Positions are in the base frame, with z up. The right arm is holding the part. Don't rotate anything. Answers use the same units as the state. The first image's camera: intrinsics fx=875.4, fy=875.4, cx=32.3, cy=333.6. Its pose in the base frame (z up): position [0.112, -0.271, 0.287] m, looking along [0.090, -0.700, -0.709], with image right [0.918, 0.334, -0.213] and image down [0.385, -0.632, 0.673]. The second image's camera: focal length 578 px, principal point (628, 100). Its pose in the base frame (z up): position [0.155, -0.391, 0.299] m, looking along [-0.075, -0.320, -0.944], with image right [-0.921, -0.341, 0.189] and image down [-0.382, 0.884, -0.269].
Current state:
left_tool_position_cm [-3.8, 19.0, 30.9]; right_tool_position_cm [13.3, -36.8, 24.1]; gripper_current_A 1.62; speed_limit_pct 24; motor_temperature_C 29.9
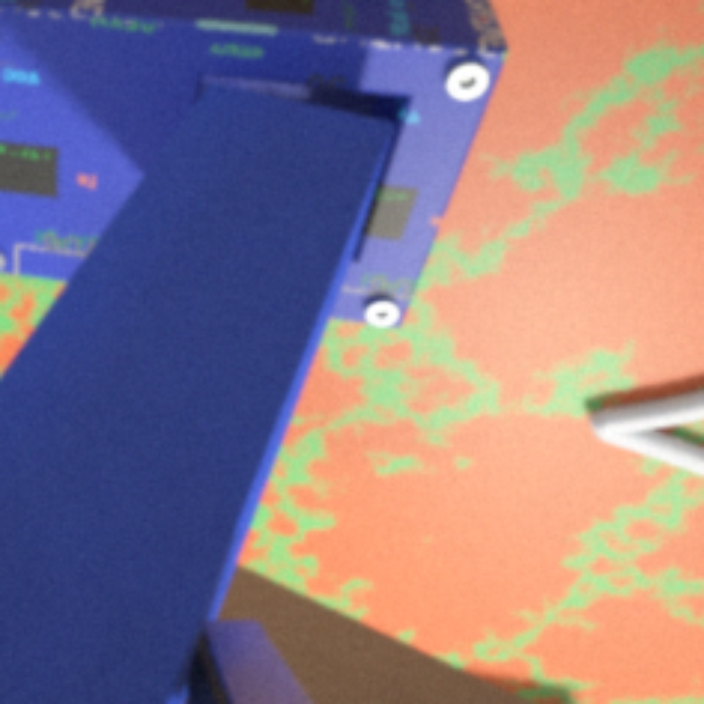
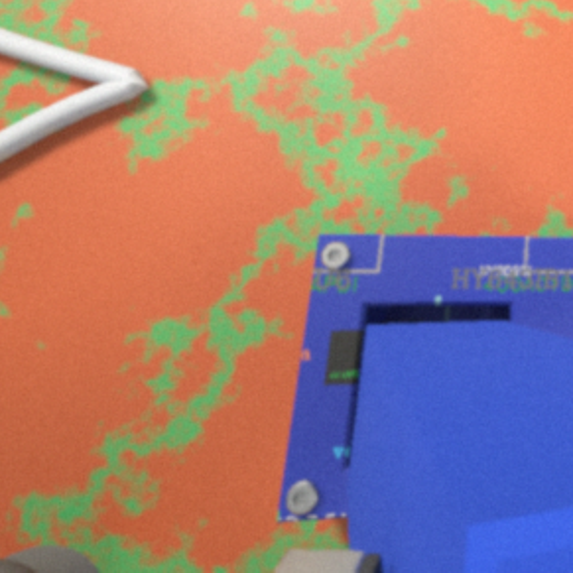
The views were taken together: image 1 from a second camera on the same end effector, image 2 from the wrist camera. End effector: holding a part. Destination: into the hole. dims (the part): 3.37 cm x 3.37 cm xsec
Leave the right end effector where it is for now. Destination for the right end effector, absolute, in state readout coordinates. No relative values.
[13.3, -36.8, 24.1]
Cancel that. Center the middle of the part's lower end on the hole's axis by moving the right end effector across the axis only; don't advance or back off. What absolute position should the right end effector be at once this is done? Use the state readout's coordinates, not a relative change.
[13.4, -37.0, 24.1]
